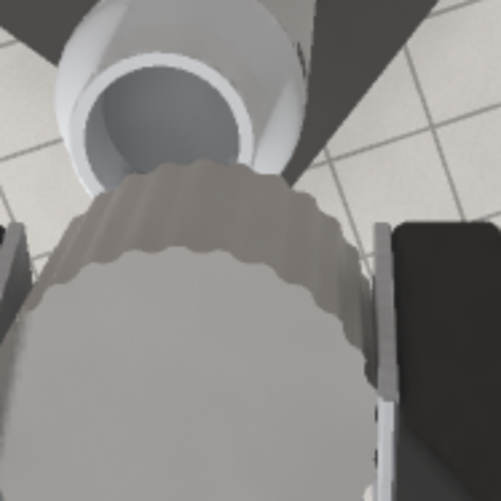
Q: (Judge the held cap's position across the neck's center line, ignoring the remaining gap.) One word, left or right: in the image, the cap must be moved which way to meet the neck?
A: left
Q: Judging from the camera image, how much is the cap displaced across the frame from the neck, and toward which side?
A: 8.9 mm toward the right
